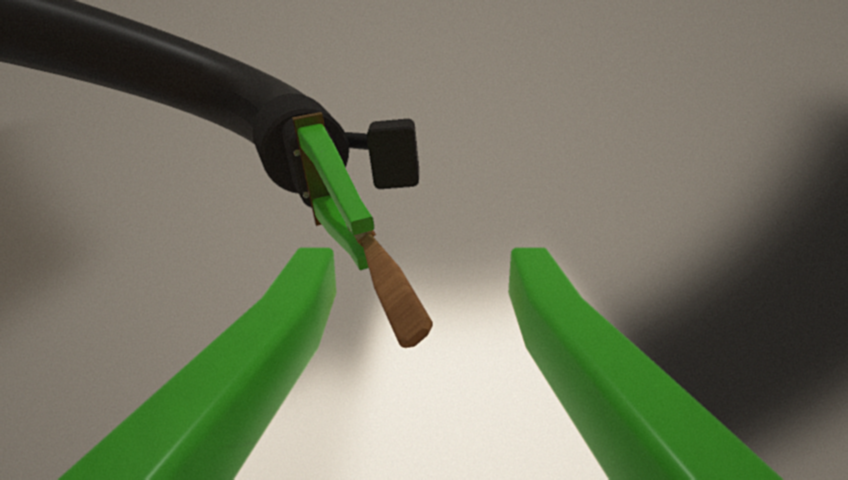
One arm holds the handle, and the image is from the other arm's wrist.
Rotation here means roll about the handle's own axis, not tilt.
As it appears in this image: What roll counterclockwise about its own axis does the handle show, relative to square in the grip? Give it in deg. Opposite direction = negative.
31

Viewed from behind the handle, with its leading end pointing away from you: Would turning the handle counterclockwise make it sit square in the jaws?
Yes
